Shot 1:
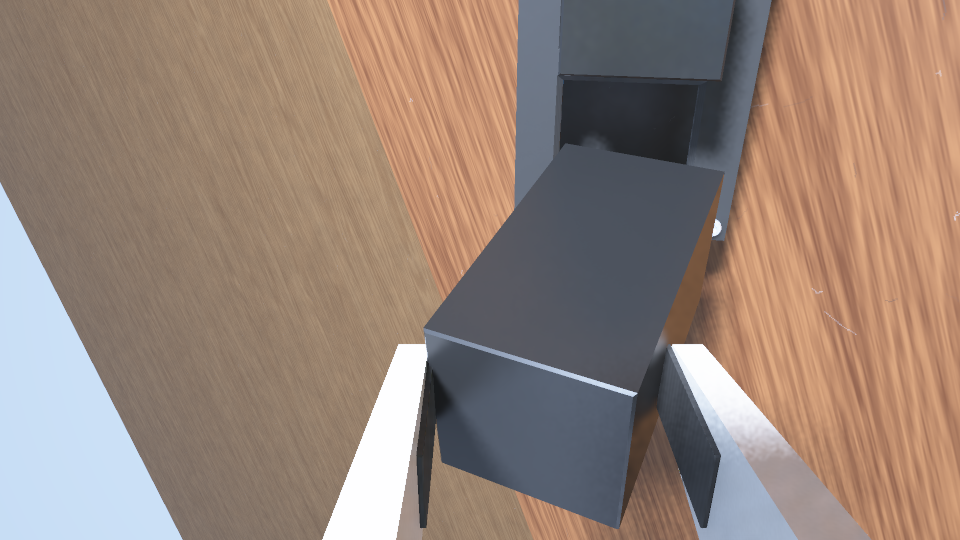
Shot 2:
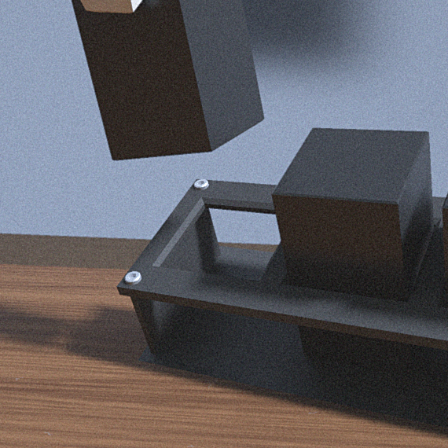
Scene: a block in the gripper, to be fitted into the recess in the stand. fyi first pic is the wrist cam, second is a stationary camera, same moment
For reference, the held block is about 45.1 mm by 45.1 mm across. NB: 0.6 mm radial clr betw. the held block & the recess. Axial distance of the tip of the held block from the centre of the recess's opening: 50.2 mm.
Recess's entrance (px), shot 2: (227, 235)
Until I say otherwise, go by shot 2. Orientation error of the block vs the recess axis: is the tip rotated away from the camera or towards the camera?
Towards
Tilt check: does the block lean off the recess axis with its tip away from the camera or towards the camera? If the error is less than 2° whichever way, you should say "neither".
Towards
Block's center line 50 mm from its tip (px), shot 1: (579, 327)
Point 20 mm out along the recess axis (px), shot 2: (218, 198)
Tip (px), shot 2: (189, 140)
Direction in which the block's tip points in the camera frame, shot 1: [0.43, -0.58, 0.69]
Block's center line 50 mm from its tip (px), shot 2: (161, 12)
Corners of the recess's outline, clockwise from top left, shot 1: (562, 81), (700, 86), (680, 210), (556, 202)
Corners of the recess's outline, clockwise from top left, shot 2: (203, 200), (296, 208), (256, 277), (158, 263)
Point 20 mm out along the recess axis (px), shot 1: (624, 169)
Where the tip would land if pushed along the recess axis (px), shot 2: (216, 239)
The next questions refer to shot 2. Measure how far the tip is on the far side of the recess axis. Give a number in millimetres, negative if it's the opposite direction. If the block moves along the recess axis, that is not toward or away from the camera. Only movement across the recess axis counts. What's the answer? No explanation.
-0.3
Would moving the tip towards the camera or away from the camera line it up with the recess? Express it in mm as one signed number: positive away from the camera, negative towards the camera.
0.3
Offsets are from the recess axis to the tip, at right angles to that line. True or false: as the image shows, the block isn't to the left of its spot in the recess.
False
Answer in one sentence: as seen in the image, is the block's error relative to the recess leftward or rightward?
Its error is leftward.
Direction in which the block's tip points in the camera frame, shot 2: [0.22, 0.93, 0.30]
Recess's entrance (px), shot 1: (623, 148)
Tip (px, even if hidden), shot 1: (635, 222)
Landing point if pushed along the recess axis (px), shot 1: (631, 159)
